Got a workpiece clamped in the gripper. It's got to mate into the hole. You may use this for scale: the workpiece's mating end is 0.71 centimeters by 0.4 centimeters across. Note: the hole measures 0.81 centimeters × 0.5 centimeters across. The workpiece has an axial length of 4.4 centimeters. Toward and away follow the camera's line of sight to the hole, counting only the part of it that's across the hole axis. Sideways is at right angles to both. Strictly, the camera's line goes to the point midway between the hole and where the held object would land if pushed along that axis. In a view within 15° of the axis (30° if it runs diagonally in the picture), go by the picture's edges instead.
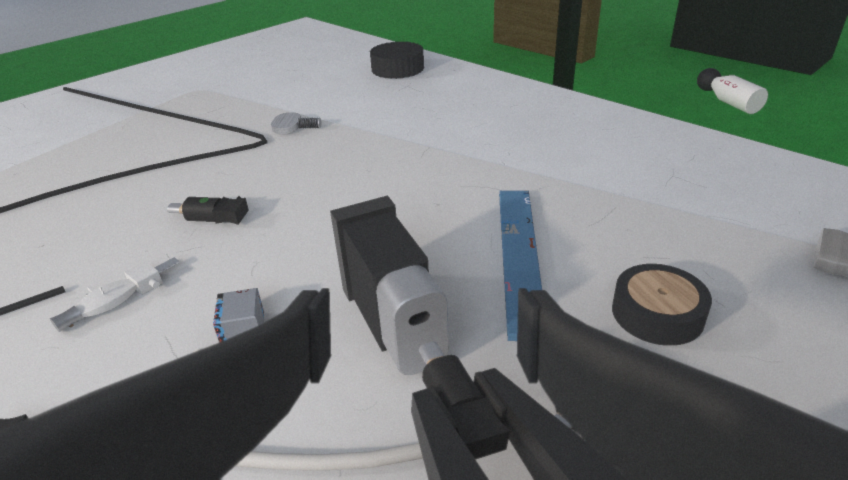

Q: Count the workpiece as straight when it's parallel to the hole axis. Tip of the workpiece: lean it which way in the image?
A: Left

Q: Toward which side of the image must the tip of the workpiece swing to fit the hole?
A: Left

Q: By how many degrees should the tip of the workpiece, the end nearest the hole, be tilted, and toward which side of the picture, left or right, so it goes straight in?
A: 2° to the left

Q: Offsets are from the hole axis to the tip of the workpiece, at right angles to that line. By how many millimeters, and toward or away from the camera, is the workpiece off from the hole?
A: 2 mm toward the camera.

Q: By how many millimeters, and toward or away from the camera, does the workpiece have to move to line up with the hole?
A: 2 mm away from the camera.

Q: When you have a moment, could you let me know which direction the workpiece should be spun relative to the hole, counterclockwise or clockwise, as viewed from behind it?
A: Counterclockwise

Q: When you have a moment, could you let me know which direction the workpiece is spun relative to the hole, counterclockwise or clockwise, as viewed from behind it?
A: Clockwise

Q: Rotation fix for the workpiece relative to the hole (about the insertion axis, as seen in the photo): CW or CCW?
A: CCW

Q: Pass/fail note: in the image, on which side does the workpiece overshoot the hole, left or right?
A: Left
